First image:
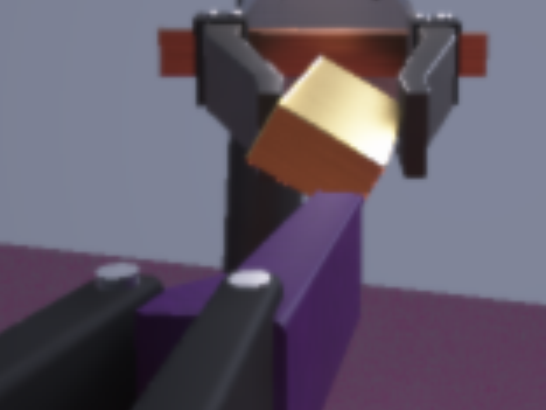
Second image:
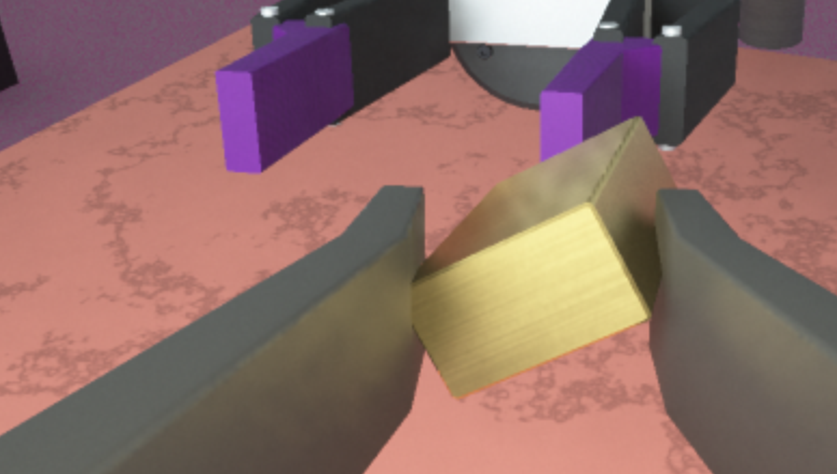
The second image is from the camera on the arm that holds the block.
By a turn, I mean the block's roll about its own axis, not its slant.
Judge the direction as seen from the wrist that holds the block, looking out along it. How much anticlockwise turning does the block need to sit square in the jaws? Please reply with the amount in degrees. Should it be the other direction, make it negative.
-29
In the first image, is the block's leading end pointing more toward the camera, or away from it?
toward
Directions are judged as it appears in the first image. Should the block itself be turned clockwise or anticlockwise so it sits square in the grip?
anticlockwise
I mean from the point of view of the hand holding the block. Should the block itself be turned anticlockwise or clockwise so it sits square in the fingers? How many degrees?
29 deg clockwise
